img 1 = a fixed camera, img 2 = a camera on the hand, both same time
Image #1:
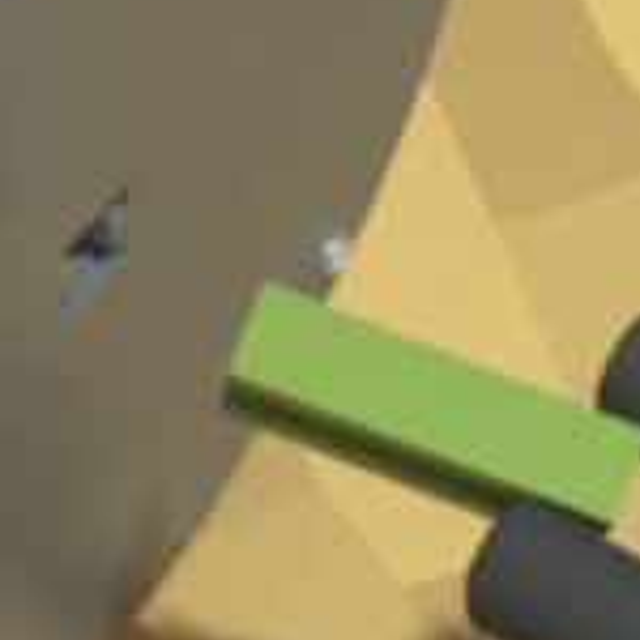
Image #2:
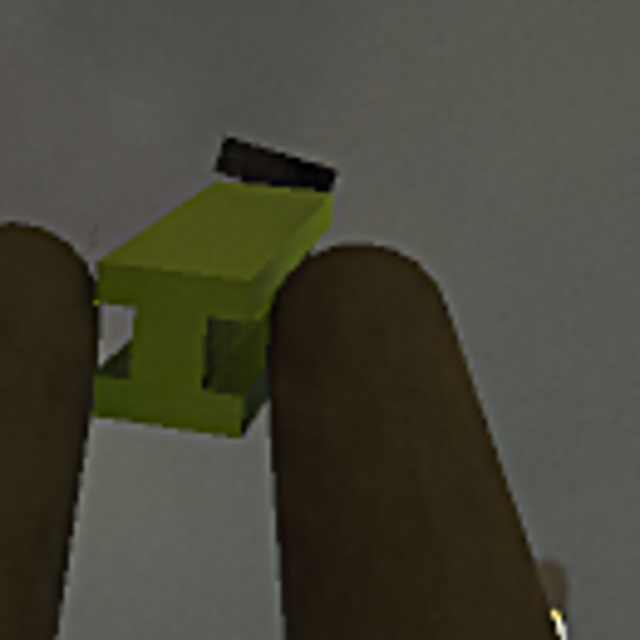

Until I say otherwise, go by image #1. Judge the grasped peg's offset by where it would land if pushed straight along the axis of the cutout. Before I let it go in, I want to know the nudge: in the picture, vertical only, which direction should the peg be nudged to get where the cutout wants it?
Up

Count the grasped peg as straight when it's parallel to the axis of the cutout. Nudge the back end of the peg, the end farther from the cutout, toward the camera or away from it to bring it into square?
Toward the camera

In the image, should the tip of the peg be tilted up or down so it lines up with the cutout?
up

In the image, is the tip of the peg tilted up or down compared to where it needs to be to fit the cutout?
down

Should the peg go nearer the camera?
Yes
